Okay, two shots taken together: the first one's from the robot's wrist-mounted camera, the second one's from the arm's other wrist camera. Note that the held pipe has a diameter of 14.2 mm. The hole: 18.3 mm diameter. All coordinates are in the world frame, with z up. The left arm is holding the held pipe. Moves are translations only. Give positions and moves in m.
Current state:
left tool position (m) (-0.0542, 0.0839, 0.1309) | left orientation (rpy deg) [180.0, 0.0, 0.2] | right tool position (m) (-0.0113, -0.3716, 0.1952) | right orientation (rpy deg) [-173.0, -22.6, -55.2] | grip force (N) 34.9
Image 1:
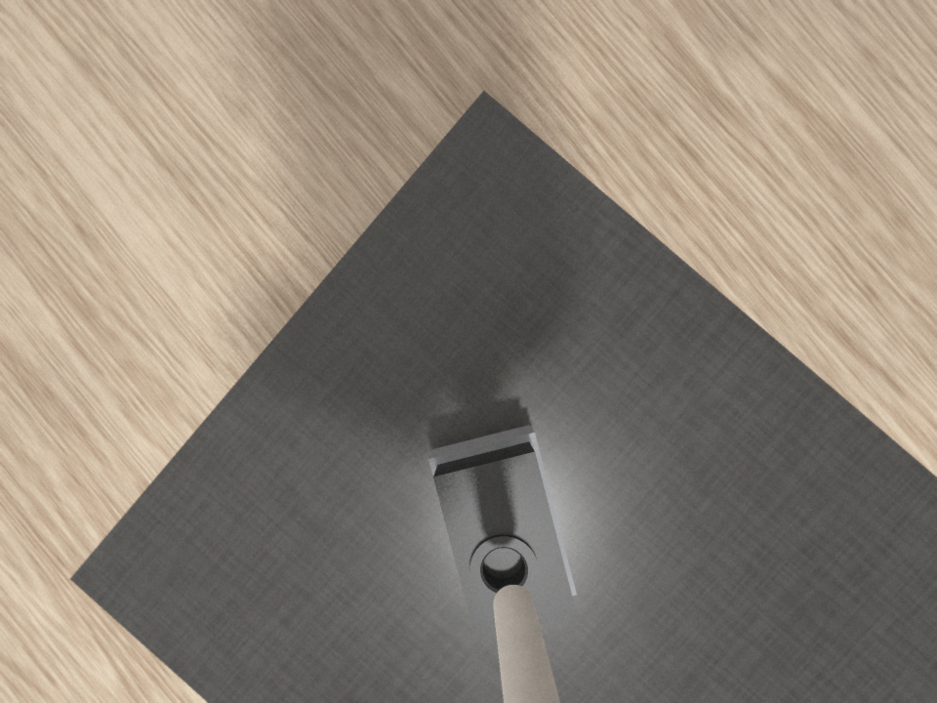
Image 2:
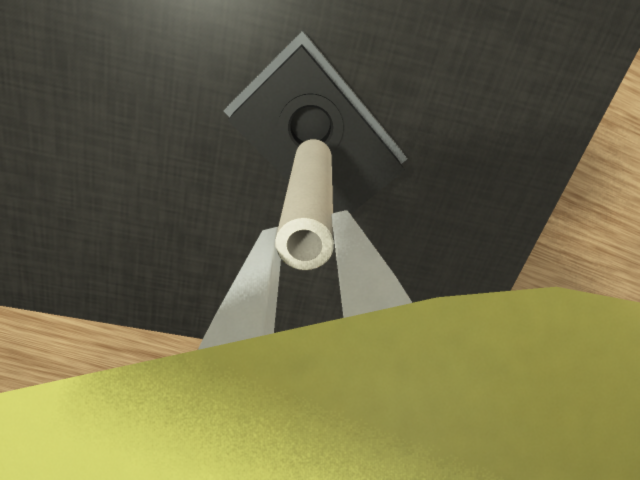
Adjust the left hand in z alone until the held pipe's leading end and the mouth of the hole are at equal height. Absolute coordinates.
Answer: (-0.0542, 0.0839, 0.1016)
